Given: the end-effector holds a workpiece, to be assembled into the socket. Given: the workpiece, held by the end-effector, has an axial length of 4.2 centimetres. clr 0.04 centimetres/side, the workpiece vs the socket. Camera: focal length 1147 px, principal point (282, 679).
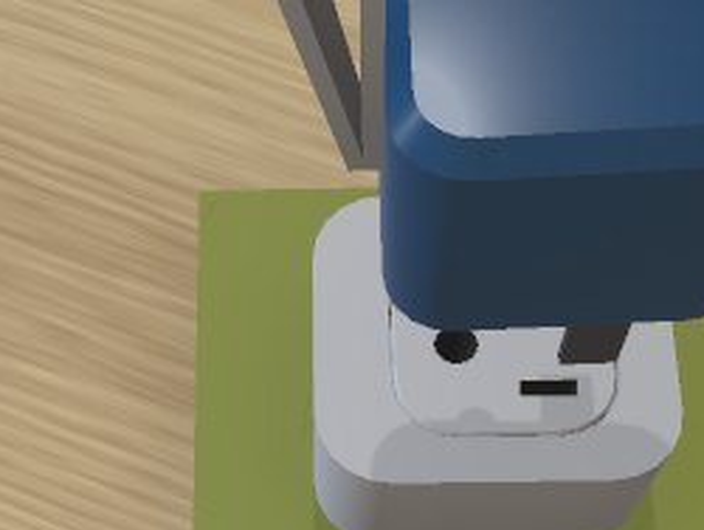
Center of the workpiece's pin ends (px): (536, 310)
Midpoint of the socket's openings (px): (503, 343)
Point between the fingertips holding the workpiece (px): (585, 122)
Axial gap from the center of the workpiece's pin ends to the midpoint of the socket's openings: 12.0 mm
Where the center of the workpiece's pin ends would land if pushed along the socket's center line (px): (517, 368)
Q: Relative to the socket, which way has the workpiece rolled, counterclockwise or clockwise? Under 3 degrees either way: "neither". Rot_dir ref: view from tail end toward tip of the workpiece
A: neither
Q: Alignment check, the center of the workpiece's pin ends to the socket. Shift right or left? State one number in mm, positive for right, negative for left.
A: -2.6
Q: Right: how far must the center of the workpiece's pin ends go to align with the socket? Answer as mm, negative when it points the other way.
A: -2.6
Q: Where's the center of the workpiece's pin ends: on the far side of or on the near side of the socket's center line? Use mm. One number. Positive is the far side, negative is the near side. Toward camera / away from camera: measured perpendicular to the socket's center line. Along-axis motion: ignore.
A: -2.9
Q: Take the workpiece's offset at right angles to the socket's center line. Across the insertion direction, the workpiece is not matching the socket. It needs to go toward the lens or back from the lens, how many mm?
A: Back from the lens, 2.9 mm.
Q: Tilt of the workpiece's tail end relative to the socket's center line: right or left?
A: Left
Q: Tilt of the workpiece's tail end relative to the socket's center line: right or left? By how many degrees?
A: 2 degrees left
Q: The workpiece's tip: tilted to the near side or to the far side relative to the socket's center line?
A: Far side
